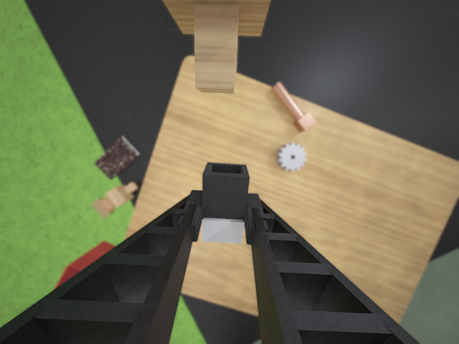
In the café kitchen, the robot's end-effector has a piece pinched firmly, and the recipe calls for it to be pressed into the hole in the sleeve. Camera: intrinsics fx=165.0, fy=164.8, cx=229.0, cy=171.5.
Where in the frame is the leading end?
(216, 90)

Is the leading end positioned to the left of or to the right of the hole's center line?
left

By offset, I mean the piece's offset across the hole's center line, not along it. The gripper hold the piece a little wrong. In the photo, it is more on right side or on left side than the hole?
Left side

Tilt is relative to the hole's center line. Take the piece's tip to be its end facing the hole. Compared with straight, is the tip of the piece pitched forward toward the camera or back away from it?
The tip is pitched forward toward the camera.

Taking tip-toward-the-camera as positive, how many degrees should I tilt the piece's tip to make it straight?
-5 degrees

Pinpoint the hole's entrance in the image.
(226, 168)

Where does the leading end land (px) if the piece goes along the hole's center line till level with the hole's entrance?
(213, 175)

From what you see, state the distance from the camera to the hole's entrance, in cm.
7.0 cm

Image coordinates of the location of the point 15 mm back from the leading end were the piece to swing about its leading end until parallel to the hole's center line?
(218, 31)

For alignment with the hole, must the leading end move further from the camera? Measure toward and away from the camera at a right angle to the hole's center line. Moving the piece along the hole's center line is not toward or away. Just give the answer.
yes

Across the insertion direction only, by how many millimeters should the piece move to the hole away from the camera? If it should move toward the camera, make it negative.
+8.2 mm

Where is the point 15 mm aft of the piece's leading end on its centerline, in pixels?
(217, 33)

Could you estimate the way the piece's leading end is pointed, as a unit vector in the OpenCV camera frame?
[-0.04, 0.95, 0.30]

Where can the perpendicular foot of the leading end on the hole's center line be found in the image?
(231, 93)

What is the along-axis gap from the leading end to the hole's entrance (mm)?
28.9

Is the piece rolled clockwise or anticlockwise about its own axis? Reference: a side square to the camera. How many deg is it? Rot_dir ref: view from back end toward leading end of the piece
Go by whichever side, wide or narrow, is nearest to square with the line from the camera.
7° clockwise
